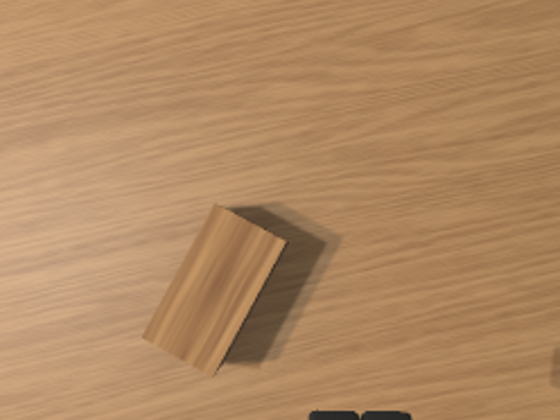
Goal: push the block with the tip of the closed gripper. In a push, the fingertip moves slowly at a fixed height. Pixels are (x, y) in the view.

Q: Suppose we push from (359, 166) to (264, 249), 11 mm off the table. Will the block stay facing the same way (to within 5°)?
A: Yes
